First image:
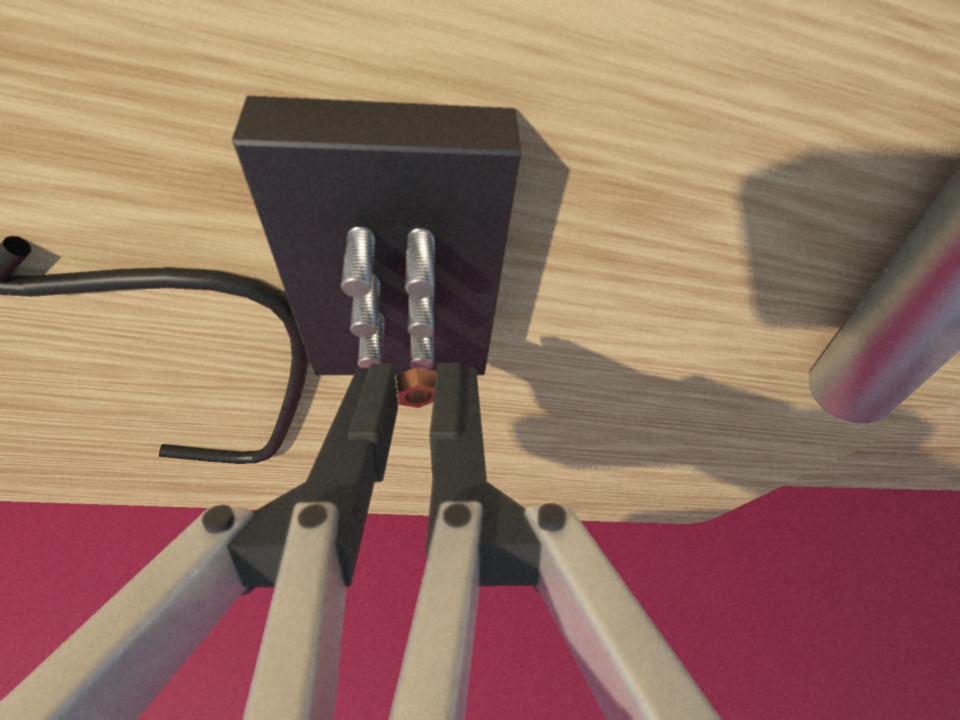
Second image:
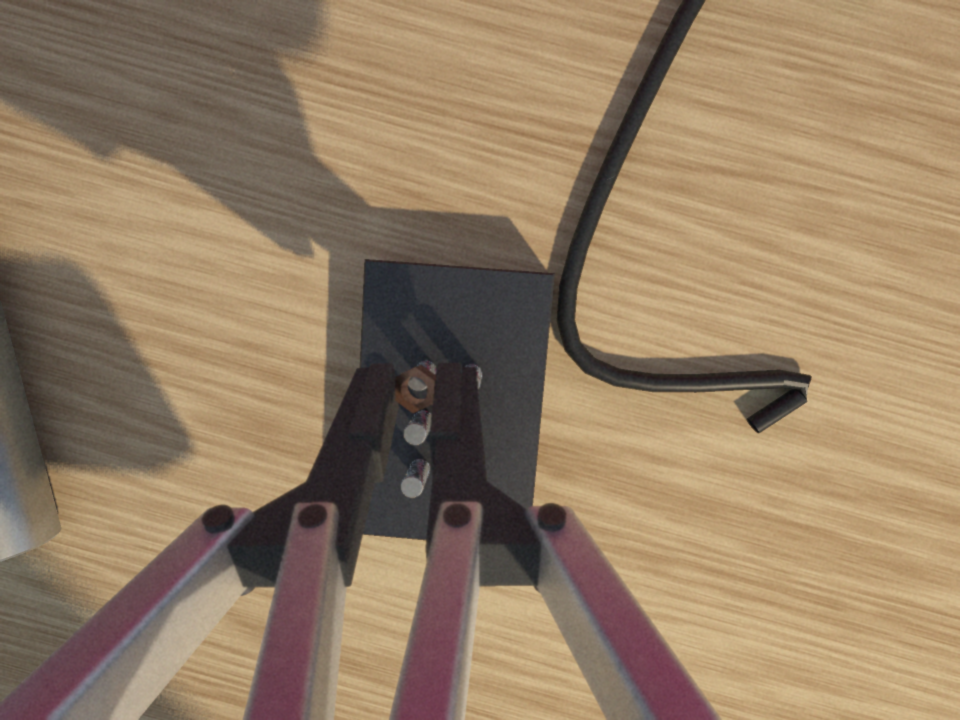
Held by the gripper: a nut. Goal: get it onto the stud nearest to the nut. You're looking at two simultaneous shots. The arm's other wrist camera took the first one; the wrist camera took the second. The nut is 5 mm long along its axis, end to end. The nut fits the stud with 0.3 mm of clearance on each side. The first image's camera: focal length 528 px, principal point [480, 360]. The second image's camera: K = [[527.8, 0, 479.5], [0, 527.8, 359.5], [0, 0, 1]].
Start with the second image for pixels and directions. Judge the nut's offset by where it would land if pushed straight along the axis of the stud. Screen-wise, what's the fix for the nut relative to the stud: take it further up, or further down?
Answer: Take it further up on the screen.
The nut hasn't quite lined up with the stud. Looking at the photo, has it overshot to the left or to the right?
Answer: It has overshot to the right.
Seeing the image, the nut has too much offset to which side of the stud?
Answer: The right
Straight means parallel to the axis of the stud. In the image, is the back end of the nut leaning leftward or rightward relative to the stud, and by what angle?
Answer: Leftward, 8°
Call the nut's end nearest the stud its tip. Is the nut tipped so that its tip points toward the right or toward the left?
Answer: Its tip points toward the right.
